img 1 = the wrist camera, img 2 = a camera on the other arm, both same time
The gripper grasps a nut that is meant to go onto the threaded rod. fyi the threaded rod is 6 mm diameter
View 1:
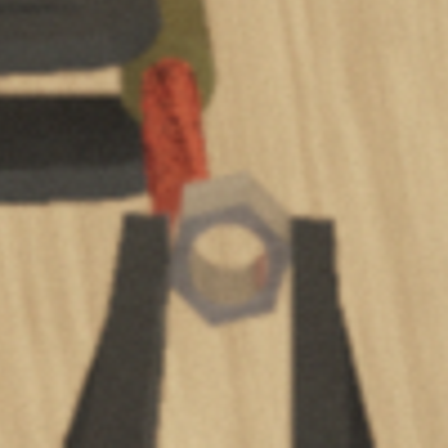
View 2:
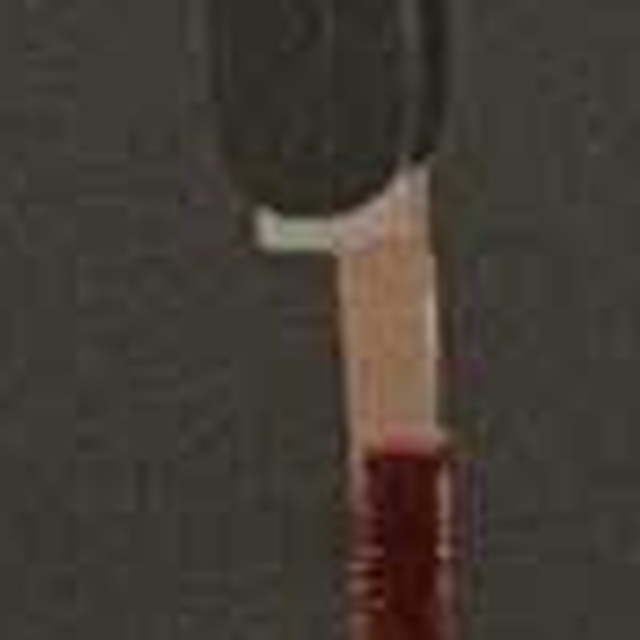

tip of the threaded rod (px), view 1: (181, 208)
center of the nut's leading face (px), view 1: (230, 228)
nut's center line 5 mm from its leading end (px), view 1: (228, 264)
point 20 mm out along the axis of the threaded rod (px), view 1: (197, 358)
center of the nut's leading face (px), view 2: (335, 238)
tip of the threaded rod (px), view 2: (402, 440)
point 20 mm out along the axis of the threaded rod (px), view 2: (400, 94)
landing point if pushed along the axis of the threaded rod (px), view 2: (335, 433)
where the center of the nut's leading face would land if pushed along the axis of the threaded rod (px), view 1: (219, 152)

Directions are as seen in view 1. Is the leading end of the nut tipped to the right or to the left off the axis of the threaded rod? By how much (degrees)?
right, 7°

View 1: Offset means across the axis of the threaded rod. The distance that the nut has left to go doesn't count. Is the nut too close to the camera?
Yes.

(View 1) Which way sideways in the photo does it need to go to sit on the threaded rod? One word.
left

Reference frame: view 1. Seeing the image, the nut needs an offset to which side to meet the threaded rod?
The left

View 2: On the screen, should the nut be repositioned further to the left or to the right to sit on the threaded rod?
It should be repositioned further to the right.

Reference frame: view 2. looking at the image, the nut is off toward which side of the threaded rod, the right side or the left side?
the left side
